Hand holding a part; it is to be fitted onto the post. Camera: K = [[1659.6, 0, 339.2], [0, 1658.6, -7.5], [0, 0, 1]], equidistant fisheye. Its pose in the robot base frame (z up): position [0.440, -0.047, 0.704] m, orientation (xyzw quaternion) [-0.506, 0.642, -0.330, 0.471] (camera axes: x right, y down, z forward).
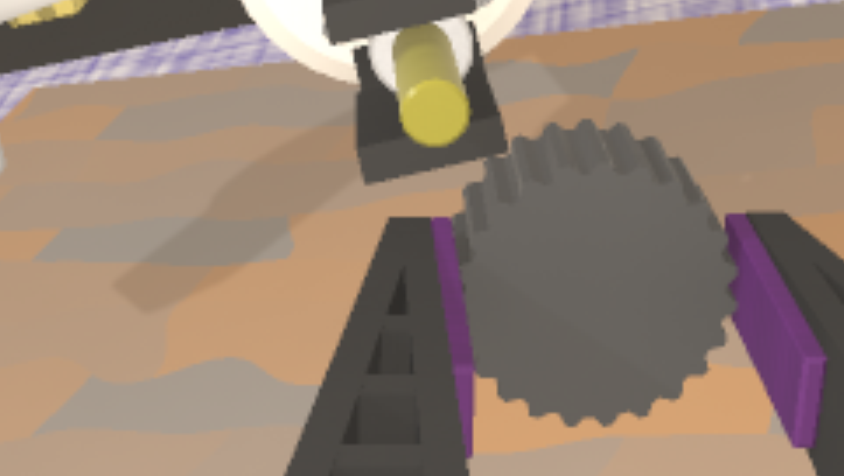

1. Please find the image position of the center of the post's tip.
(435, 114)

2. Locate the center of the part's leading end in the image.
(580, 245)

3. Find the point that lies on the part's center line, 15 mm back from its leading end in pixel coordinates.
(595, 293)

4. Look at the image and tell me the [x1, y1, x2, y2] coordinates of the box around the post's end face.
[405, 85, 466, 143]

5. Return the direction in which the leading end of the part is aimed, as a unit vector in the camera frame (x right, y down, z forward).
[0.03, -0.21, 0.98]

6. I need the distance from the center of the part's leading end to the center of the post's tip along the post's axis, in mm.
0.9 mm

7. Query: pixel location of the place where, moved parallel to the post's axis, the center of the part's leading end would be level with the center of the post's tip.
(579, 243)

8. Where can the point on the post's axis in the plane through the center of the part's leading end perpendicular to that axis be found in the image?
(436, 116)

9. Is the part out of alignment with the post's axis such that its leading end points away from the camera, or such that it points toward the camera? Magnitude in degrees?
0 degrees

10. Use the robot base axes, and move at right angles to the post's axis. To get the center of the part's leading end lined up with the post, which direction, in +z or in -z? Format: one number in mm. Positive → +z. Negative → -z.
19.7

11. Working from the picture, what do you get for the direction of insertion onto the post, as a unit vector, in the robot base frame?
[0.99, 0.00, -0.16]

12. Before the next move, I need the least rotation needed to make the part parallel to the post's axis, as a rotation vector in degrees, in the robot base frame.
[0, 0, 2]

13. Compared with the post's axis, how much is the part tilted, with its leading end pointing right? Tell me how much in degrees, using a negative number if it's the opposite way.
2

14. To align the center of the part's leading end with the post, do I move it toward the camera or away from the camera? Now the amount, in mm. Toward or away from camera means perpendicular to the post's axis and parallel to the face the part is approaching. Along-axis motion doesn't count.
toward, 20.6 mm

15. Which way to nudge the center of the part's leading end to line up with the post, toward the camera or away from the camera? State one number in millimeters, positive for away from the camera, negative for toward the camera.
-20.6

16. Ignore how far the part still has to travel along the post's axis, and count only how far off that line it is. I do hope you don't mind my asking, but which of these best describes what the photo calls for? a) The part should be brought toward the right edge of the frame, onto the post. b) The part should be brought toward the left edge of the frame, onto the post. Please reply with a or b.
b

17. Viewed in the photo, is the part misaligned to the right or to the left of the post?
Right
